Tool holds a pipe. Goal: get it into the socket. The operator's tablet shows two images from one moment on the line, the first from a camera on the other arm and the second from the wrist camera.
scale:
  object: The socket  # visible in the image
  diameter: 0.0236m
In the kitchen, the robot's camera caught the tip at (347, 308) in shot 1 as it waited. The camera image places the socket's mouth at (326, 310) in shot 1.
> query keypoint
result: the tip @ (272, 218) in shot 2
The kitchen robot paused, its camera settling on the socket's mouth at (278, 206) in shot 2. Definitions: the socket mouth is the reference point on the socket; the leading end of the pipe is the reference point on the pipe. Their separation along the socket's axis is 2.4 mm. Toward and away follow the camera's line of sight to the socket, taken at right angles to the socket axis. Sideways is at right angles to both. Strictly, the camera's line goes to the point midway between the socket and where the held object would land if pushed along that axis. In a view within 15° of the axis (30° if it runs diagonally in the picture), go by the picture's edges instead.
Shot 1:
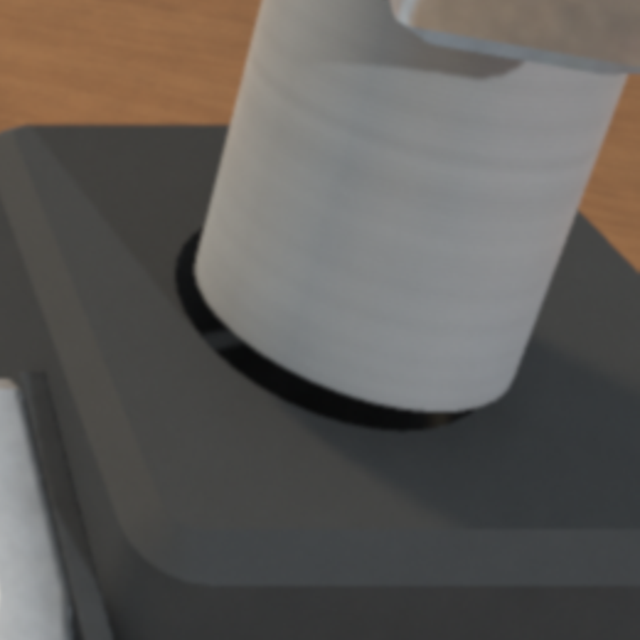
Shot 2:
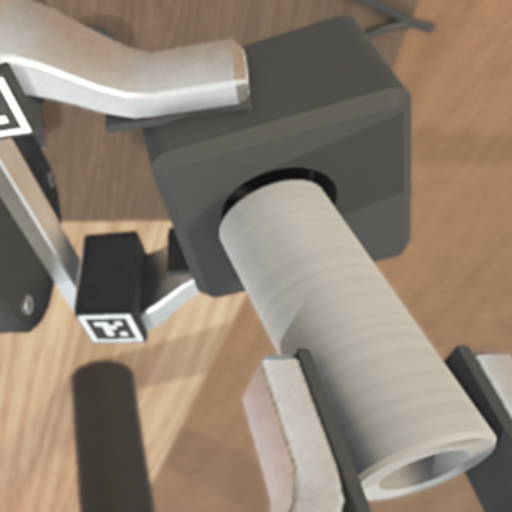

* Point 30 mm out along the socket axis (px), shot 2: (333, 338)
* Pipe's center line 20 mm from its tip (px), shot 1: (415, 87)
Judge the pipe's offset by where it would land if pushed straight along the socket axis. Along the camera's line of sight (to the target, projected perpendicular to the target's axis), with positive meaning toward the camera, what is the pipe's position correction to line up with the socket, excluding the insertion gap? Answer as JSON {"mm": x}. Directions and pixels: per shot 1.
{"mm": -1.6}
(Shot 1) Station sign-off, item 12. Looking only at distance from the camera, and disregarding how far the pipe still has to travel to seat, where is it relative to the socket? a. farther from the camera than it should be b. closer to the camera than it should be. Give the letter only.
b
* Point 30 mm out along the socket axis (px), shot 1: (439, 4)
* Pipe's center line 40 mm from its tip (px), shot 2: (386, 408)
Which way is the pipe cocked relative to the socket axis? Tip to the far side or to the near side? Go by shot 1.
Near side
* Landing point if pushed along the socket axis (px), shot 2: (268, 209)
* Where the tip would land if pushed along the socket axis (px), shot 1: (339, 330)
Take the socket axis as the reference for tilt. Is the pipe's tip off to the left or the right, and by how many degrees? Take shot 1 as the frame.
The right, 2°
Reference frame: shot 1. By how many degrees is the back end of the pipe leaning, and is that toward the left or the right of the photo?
2°, toward the left.
